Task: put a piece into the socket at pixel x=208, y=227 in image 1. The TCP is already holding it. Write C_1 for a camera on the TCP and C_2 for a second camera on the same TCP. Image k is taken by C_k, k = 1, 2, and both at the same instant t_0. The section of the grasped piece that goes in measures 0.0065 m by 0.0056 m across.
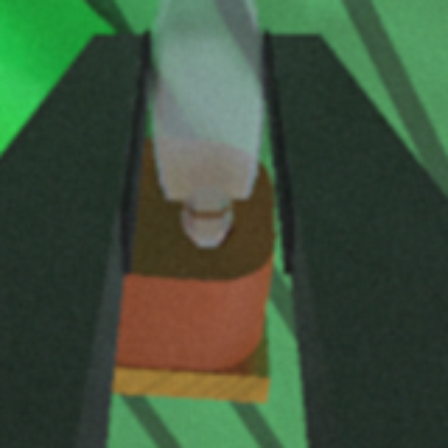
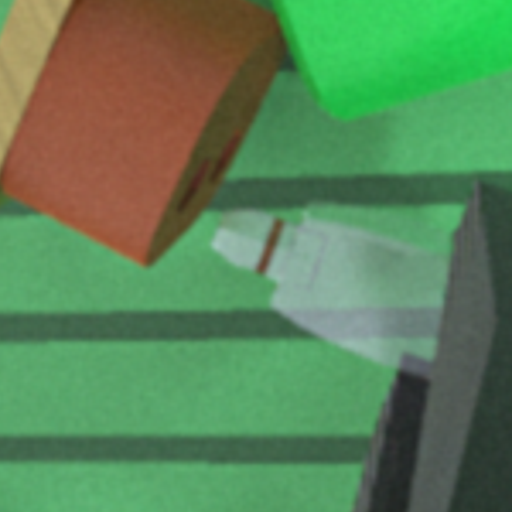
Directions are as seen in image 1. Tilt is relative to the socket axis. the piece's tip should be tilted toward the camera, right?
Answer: no
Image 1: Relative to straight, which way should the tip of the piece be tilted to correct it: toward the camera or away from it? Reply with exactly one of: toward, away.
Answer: away
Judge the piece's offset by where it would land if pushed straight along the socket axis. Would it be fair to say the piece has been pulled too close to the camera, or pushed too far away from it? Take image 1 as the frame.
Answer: pulled
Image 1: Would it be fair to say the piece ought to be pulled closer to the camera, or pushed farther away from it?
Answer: pushed
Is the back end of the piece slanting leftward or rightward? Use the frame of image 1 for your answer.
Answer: It slants leftward.
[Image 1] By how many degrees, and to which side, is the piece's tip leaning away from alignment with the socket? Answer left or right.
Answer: 6 degrees, right
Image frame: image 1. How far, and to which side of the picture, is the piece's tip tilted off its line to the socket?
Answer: 6° to the right
